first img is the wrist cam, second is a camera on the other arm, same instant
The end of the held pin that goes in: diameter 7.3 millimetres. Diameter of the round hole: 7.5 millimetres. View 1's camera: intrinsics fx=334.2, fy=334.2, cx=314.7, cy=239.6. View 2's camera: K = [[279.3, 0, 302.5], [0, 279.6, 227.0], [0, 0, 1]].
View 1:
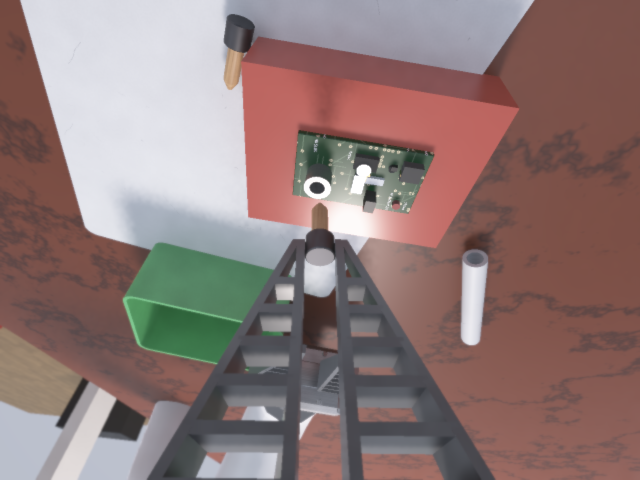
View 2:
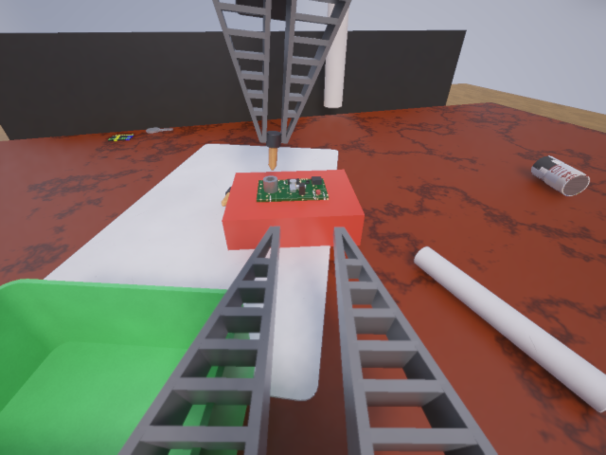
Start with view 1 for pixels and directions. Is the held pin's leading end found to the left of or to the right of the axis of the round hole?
right
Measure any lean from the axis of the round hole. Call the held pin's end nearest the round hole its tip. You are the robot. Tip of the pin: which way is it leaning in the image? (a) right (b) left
b
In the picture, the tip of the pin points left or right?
left
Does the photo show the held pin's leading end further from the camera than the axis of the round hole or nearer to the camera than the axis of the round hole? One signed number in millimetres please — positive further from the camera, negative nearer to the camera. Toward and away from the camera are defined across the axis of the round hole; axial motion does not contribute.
1.7
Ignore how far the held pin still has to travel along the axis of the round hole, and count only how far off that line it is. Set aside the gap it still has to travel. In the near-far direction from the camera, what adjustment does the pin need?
Move it nearer the camera.
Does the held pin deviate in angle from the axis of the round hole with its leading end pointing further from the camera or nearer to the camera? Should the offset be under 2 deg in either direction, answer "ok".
ok
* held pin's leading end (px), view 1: (319, 204)
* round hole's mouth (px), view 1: (317, 188)
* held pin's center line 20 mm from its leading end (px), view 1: (319, 236)
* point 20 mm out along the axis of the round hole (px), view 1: (312, 217)
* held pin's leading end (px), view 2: (272, 170)
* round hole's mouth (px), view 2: (270, 179)
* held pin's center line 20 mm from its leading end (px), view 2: (273, 146)
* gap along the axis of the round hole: 8.9 mm
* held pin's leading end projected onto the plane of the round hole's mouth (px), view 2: (273, 179)
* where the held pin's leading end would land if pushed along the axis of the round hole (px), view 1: (321, 191)
